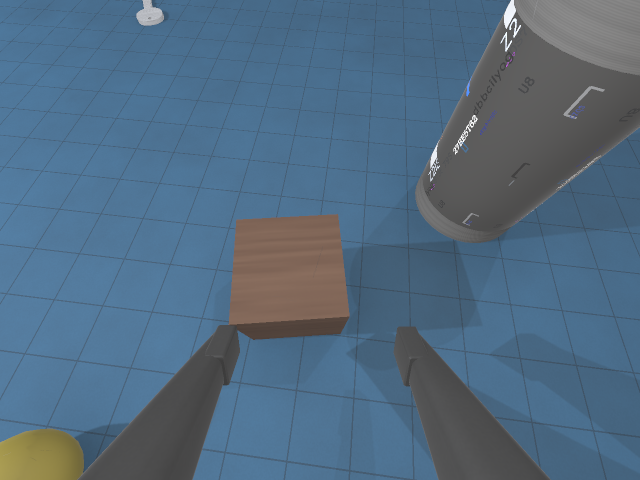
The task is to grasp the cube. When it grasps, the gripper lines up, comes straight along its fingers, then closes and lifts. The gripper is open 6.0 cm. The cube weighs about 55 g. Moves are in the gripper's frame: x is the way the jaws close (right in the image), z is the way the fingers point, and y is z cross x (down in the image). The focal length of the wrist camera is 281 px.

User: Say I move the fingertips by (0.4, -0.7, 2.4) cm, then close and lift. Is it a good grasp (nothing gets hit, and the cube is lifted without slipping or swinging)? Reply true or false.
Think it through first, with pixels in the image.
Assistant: Open fingertips: (260, 288) and (392, 288)
Their height above the table: 2.9 cm
Way in: a finger hits the cube at (230, 323).
Answer: false

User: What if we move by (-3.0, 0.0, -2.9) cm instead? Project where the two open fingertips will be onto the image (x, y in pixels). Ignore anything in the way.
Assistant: (107, 409) and (315, 410)

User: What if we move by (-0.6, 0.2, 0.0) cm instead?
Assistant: (225, 343) and (380, 344)
